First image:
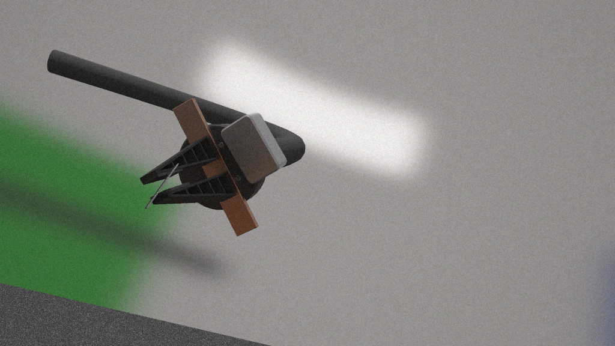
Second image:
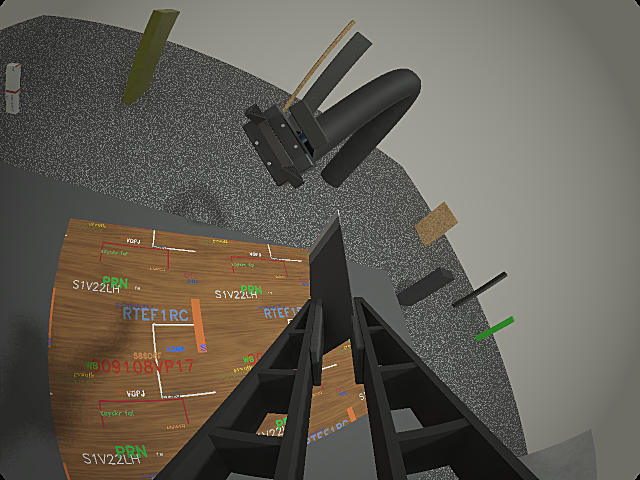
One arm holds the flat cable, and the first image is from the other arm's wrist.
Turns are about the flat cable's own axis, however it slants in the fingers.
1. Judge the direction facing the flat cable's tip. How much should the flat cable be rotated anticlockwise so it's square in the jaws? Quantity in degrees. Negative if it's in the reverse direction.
-32
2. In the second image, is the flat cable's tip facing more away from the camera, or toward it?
Away
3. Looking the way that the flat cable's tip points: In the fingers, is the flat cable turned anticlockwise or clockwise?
Clockwise
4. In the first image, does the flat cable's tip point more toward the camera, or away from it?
Toward
